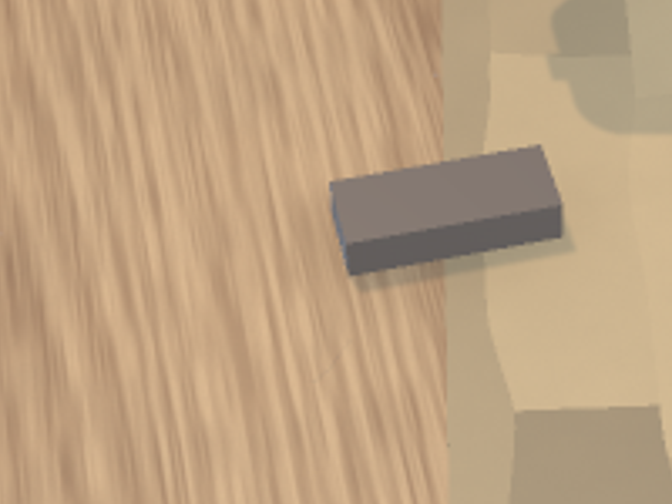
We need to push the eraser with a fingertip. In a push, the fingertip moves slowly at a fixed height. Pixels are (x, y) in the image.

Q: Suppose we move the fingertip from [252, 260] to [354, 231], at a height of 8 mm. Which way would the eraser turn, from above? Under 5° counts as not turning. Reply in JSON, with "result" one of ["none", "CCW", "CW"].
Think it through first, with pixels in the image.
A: In the image, it goes mostly right.
The center of mass is at [446, 209]. Projected to the push's height, it's at [446, 204].
The push's line passes through the center of mass.
Pushing right, through the center of mass, slides it with almost no turn.
Answer: {"result": "none"}
